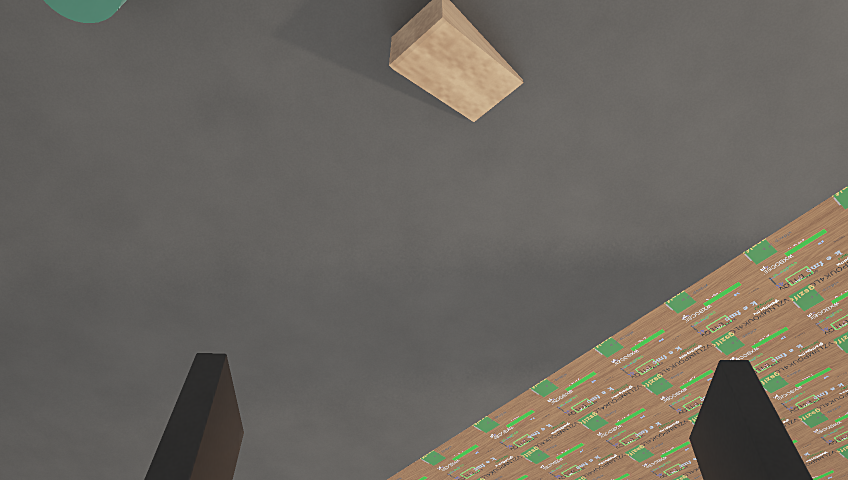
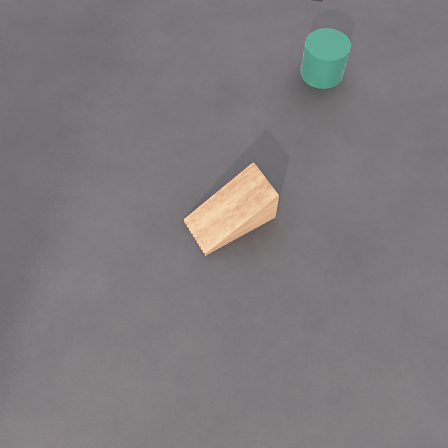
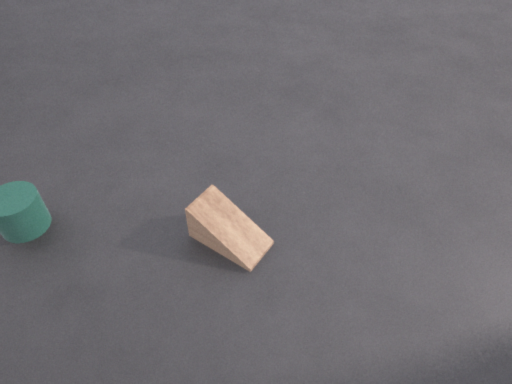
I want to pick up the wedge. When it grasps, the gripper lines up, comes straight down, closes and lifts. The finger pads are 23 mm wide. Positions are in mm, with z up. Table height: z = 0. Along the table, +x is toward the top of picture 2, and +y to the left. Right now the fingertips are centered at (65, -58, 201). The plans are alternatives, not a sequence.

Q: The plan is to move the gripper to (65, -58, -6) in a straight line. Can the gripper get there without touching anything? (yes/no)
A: no

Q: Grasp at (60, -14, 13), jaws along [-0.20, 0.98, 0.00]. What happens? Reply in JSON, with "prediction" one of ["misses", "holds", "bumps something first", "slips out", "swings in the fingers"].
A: {"prediction": "bumps something first"}

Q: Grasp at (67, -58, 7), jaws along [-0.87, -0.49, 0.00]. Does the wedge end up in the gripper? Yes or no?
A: Yes
